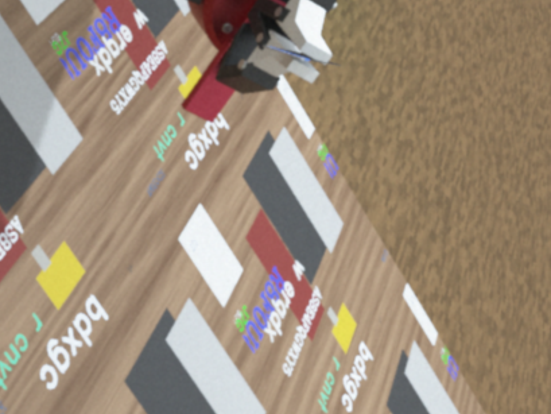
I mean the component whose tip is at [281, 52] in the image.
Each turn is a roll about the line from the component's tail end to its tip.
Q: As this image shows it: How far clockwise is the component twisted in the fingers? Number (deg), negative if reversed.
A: -19.4

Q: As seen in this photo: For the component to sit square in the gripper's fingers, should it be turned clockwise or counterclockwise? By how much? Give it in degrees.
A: Clockwise, 19.4°

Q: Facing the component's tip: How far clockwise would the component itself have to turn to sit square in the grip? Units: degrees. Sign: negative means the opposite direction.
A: 19.4
